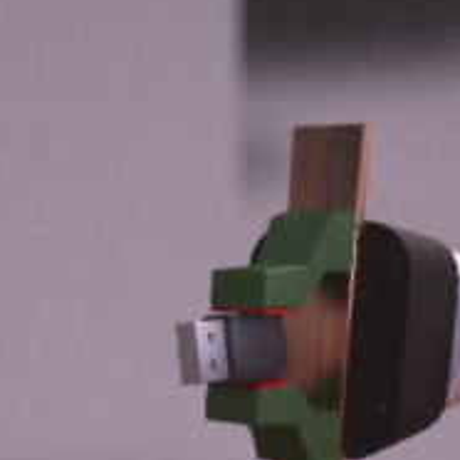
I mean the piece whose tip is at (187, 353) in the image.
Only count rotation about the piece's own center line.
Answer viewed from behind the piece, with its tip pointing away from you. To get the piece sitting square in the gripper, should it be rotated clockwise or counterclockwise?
Counterclockwise
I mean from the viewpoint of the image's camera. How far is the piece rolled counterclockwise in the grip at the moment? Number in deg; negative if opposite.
10
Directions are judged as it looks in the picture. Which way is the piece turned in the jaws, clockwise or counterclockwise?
Counterclockwise
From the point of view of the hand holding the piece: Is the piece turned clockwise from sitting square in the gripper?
Yes
